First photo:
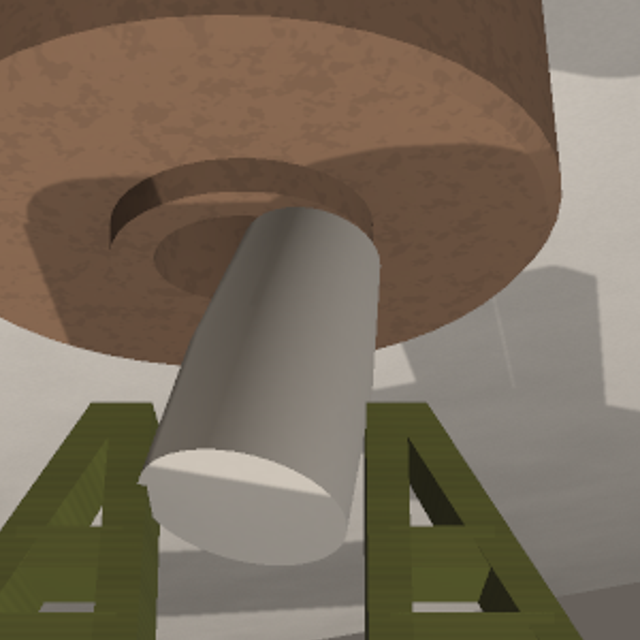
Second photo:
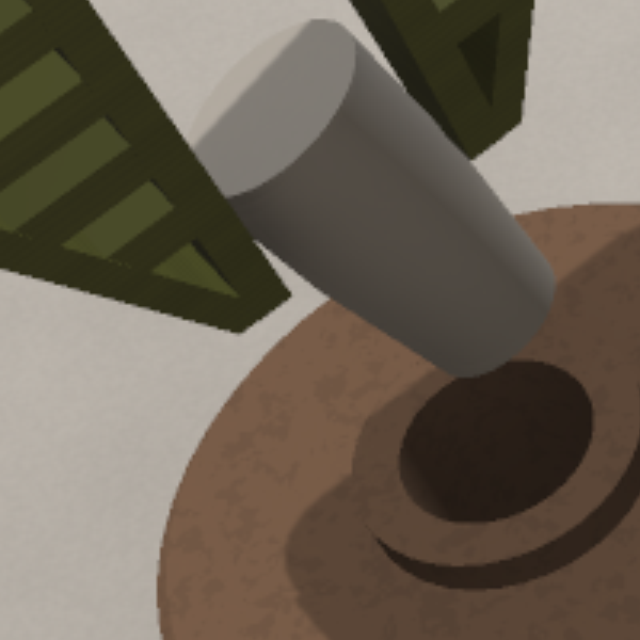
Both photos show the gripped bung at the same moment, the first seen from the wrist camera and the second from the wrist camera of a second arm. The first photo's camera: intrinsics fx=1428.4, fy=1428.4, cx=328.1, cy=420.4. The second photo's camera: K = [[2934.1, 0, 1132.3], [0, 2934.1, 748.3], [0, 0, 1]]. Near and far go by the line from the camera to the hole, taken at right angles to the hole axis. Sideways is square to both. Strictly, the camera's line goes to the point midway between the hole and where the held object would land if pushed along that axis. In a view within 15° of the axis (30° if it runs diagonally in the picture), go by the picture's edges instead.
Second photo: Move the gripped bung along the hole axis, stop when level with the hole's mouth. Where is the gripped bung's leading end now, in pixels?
(511, 345)
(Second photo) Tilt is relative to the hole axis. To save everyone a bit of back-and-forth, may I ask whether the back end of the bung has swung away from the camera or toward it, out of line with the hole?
Away
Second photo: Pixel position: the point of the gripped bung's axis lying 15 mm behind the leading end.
(345, 178)
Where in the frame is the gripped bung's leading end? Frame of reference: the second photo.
(494, 315)
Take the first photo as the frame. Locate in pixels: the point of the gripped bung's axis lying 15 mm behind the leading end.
(266, 421)
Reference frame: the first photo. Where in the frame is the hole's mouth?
(242, 260)
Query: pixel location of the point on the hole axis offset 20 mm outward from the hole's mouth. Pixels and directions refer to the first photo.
(244, 502)
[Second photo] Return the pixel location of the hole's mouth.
(496, 440)
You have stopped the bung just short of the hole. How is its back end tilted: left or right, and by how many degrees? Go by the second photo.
Left, 15°
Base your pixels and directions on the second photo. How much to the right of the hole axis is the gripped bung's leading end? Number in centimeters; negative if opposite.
+0.42
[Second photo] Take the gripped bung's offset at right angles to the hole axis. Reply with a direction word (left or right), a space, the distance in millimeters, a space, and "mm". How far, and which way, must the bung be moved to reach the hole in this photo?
left 4.2 mm
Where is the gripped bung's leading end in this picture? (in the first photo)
(311, 255)
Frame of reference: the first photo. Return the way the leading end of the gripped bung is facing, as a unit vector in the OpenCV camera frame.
[0.20, -0.81, 0.55]
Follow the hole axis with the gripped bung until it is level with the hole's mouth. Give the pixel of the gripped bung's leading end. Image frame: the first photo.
(310, 218)
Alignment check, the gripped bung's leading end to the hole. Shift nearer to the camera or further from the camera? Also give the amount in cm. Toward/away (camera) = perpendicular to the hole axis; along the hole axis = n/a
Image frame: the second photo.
0.72 cm nearer
